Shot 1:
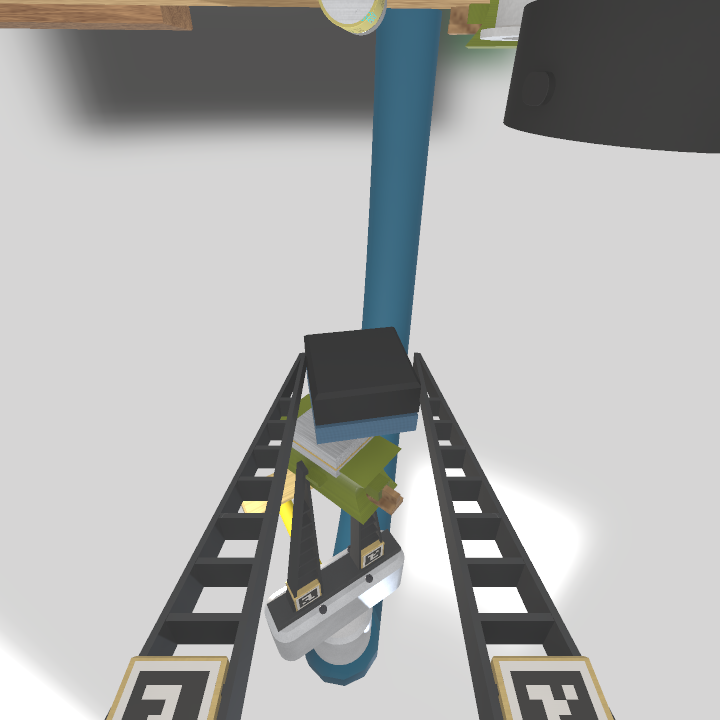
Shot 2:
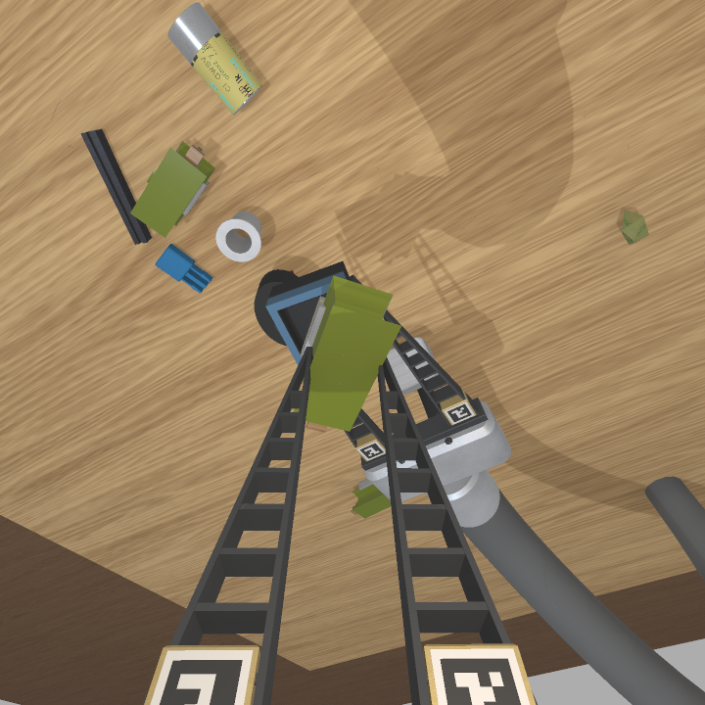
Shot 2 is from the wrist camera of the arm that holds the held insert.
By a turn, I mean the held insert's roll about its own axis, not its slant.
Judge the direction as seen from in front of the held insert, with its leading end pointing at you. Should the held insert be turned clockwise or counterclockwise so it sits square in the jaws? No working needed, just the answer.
Clockwise

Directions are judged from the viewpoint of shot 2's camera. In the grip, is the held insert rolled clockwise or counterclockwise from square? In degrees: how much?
19° clockwise

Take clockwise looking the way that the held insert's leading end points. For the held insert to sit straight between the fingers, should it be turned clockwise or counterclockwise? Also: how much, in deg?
19° counterclockwise

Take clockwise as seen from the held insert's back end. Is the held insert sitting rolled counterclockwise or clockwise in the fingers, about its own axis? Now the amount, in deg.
19° clockwise
